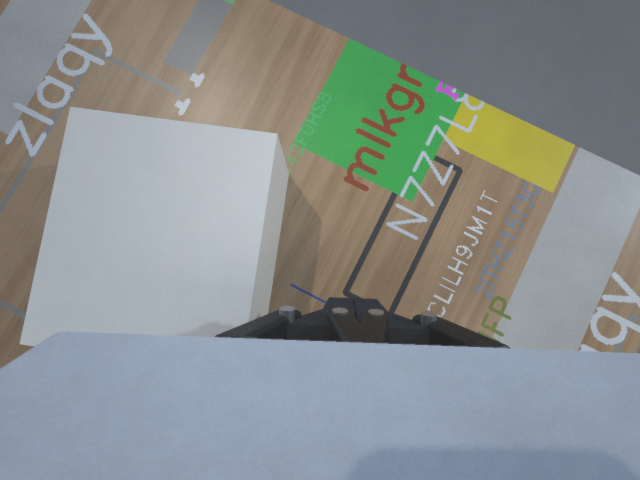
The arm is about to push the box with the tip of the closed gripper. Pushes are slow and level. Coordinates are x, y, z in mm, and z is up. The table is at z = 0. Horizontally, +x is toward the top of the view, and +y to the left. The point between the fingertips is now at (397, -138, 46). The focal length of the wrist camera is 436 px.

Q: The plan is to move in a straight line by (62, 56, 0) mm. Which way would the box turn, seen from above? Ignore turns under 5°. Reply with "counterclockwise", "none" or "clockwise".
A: counterclockwise
